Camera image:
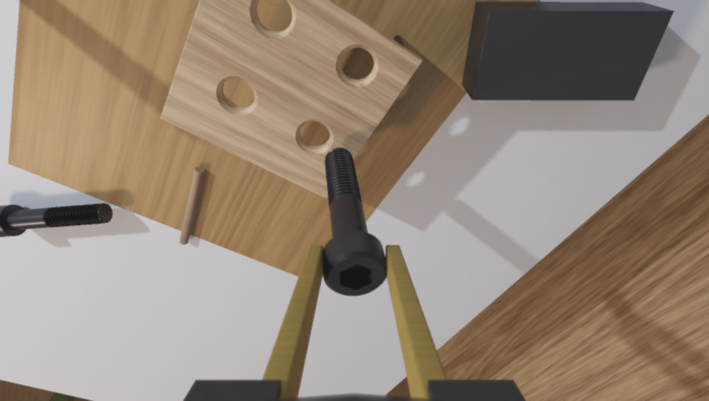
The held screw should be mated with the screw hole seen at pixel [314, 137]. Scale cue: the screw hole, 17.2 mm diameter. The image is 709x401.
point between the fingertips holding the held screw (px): [354, 258]

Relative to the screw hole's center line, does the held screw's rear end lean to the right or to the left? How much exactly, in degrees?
right, 6.4°

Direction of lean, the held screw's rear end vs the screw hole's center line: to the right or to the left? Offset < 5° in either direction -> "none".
right
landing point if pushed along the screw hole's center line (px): [339, 152]
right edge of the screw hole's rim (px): [329, 139]
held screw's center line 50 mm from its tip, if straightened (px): [335, 214]

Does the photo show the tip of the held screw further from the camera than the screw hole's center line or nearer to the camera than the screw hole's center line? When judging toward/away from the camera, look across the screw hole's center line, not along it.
further

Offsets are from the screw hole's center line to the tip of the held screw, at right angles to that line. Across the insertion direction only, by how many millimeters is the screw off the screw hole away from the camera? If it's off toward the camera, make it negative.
+7.7 mm
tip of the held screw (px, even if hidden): [338, 159]
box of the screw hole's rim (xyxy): [299, 123, 329, 151]
